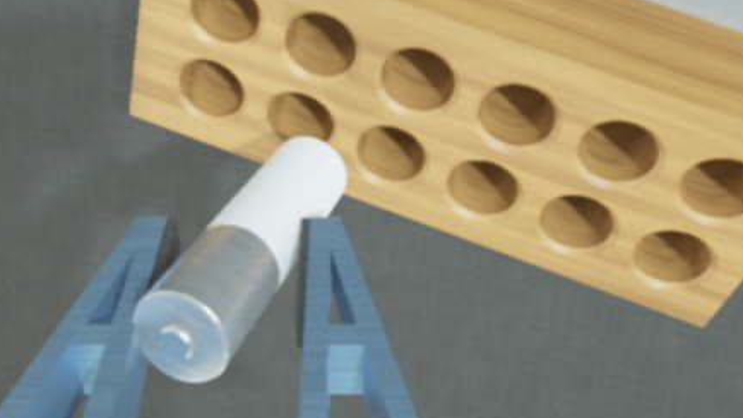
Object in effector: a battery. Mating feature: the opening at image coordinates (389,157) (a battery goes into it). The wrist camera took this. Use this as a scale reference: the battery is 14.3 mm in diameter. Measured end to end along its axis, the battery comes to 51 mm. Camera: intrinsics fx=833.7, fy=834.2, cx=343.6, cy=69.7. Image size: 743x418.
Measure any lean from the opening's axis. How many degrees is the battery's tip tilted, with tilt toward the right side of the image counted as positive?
7°

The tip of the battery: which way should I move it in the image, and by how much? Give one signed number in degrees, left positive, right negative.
7°

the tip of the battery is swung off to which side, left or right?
right

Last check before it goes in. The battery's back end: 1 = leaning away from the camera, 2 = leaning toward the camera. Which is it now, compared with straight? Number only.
2

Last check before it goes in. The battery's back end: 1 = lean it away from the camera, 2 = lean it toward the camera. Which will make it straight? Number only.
1

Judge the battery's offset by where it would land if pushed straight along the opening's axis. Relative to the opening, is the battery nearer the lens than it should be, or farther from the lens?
Nearer

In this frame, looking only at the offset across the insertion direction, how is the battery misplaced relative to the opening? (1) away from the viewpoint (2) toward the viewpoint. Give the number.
2

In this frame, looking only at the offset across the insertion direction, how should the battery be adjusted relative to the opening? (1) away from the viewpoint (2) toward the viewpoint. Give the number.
1

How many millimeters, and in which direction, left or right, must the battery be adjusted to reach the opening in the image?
13 mm, right

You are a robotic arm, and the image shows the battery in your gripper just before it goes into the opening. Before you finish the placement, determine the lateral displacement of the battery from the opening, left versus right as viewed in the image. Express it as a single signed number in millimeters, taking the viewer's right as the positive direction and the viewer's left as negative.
-13 mm
